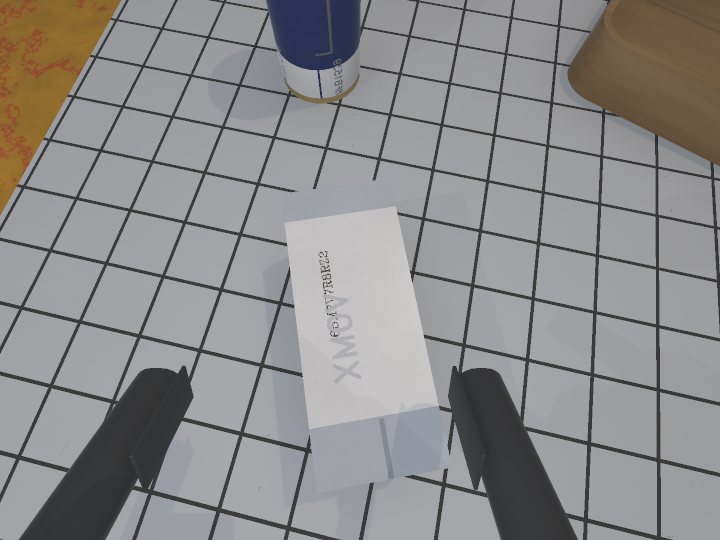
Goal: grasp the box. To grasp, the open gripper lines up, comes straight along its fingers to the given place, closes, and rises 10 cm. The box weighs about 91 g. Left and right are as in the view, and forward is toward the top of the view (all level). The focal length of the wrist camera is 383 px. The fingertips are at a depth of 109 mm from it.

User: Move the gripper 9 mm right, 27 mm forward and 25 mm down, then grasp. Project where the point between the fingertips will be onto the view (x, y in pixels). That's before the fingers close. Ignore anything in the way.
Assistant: [351, 307]

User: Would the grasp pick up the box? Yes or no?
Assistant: No

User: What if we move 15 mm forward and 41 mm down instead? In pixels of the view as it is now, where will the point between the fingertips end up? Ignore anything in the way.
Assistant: [330, 343]

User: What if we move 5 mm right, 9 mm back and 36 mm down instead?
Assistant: [340, 409]

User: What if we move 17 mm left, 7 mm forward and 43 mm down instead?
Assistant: [287, 364]

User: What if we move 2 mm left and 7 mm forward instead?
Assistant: [314, 354]
